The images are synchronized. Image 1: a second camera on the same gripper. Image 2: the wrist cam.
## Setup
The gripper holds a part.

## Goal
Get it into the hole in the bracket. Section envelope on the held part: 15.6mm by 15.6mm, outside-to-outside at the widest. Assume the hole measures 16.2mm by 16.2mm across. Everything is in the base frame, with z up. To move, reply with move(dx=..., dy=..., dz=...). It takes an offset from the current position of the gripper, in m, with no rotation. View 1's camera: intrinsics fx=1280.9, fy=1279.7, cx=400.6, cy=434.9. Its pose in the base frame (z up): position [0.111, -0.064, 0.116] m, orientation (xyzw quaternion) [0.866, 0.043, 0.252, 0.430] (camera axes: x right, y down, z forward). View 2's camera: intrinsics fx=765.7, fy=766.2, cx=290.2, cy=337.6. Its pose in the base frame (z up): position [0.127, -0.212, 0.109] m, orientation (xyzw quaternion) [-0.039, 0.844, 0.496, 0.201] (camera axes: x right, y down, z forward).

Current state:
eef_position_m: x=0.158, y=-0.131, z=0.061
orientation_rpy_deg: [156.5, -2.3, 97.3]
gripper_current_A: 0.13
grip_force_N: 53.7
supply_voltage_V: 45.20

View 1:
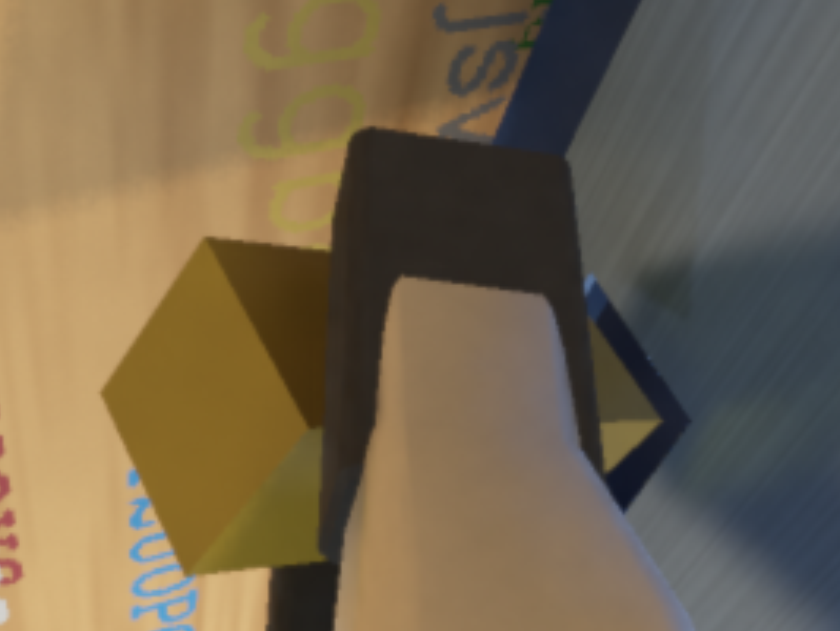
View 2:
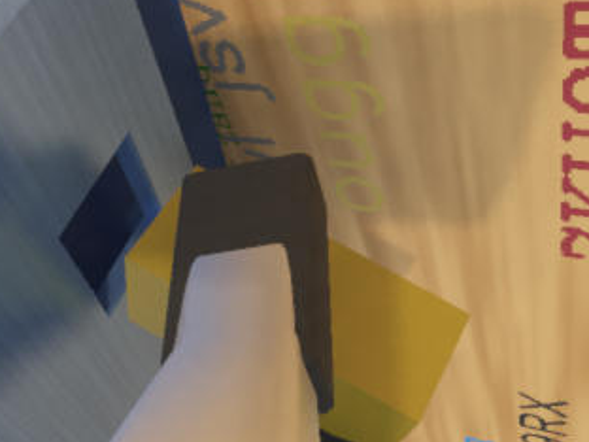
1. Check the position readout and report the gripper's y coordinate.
-0.131
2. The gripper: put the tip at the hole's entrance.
move(dx=0.006, dy=-0.001, dz=0.000)
